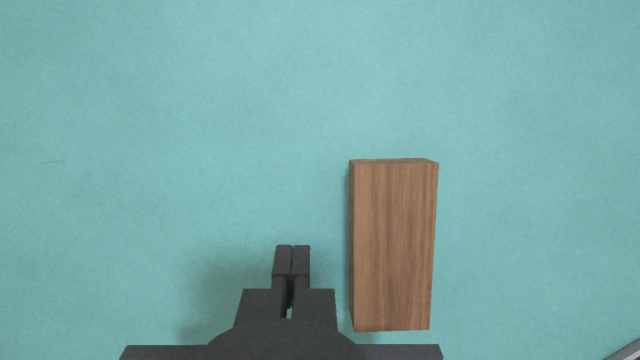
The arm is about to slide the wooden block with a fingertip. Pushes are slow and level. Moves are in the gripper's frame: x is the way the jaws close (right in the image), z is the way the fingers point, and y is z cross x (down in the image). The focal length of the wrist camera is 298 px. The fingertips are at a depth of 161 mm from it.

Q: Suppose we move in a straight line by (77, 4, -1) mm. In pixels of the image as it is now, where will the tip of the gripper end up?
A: (434, 270)

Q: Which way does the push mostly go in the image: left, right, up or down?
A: right

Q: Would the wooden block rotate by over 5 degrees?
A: Yes
